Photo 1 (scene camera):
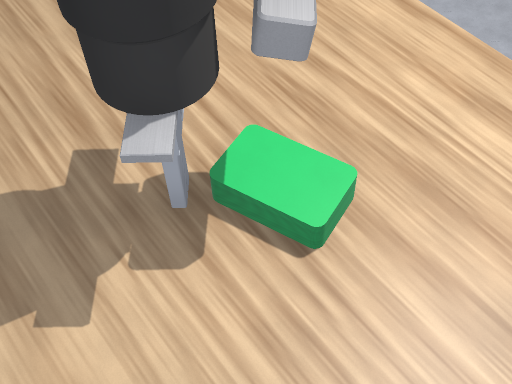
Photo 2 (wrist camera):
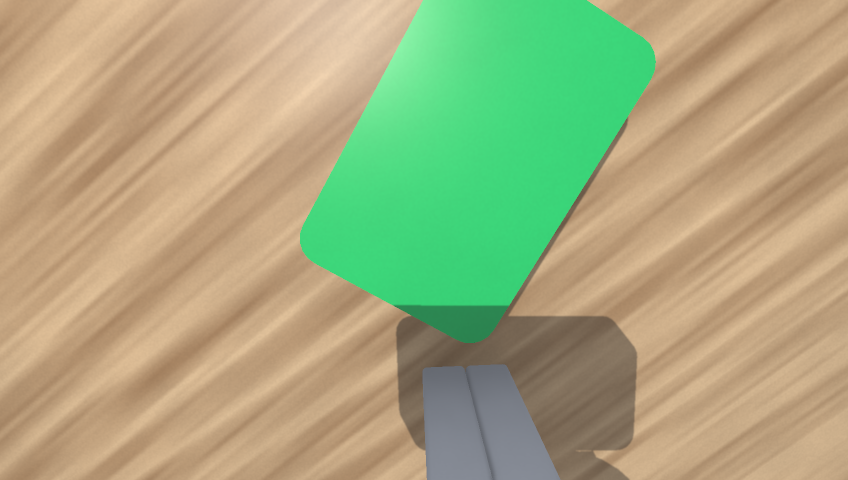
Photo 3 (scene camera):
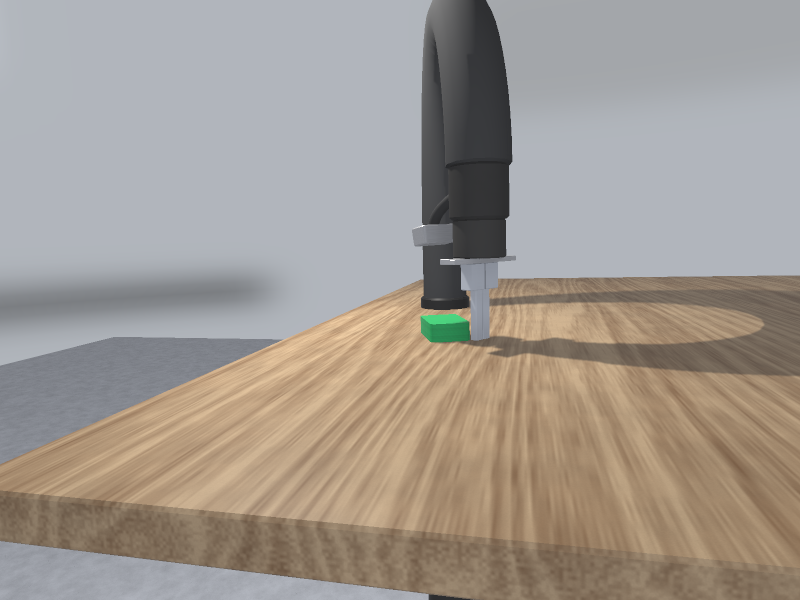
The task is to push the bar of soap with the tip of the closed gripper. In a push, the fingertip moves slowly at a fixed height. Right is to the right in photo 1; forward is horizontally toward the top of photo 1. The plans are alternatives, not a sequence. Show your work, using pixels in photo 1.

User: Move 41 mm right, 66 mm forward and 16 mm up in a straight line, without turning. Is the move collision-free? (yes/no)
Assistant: Path of the gripper's tip: (180, 191) to (245, 98)
Height above the table: 5 mm to 20 mm
Nothing is in the way.
Answer: yes

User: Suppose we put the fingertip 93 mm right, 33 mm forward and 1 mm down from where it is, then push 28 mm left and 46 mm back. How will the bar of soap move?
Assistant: Center of mass: (282, 184)
Path: (326, 150) to (284, 208)
Looking along the push, its line passes 8 mm left of the center of mass.
Pushing on the left turns it clockwise.
Answer: It slides, and turns clockwise by about 45° (seen from above).

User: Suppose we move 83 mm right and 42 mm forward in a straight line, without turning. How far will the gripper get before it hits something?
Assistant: Path of the gripper's tip: (180, 191) to (309, 139)
Height above the table: 5 mm to 5 mm
After 18 mm, a finger hits the bar of soap at (210, 175).
Answer: About 18 mm

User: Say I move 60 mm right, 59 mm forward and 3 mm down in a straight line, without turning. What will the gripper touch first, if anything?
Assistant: Path of the gripper's tip: (180, 191) to (274, 124)
Height above the table: 5 mm to 2 mm
After 24 mm, a finger hits the bar of soap at (215, 185).
Answer: The bar of soap

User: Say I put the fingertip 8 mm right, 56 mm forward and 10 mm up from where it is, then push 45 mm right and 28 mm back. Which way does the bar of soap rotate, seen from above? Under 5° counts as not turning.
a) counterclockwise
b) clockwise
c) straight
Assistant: Center of mass: (282, 184)
Path: (196, 116) to (263, 146)
Looking along the push, its line passes 18 mm left of the center of mass.
Pushing on the left turns it clockwise.
Answer: b

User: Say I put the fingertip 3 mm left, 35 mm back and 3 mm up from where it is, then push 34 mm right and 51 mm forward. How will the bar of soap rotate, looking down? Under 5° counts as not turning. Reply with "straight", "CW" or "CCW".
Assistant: Center of mass: (282, 184)
Path: (169, 236) to (229, 169)
Looking along the push, its line passes 37 mm left of the center of mass.
Pushing on the left turns it clockwise.
Answer: CW
